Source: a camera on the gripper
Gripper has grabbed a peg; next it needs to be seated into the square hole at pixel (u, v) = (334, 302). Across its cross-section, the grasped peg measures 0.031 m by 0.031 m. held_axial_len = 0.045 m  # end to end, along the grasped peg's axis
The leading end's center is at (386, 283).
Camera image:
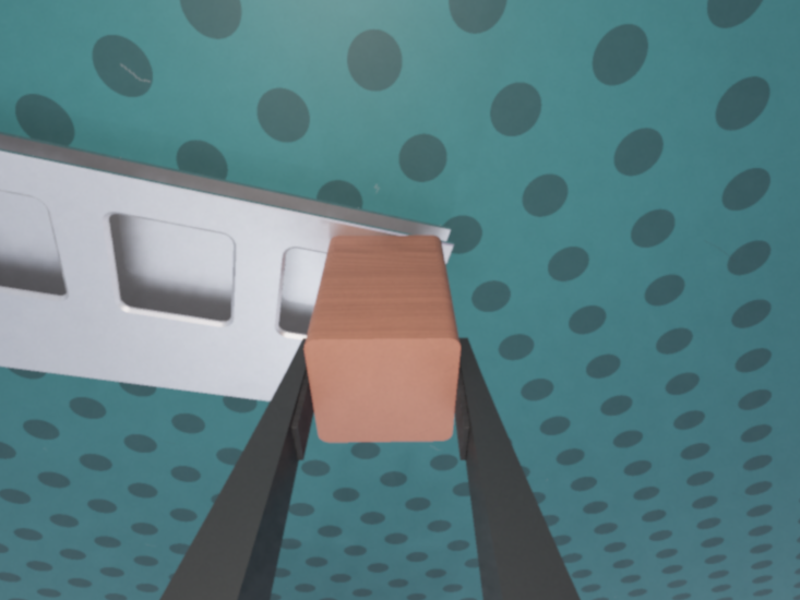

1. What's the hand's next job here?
Swing the peg's rear end 2° farther from the camera, pivoting on its leading end. Roll it 14° clockwise, as seen from its rear end. Move the peg 15.0 mm left and 8.8 mm farther from the camera. Then push it straight in.

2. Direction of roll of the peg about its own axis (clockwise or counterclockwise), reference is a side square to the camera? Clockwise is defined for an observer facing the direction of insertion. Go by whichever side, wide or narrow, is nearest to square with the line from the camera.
Counterclockwise

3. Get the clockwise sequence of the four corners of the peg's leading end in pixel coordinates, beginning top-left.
(328, 235), (442, 235), (437, 325), (337, 326)

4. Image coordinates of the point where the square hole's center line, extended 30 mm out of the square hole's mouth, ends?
(326, 373)

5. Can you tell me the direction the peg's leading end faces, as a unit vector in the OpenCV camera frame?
[-0.02, -0.59, 0.80]

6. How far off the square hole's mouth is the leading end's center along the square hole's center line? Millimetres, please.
1.2 mm

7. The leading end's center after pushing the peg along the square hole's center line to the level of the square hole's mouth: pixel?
(386, 281)
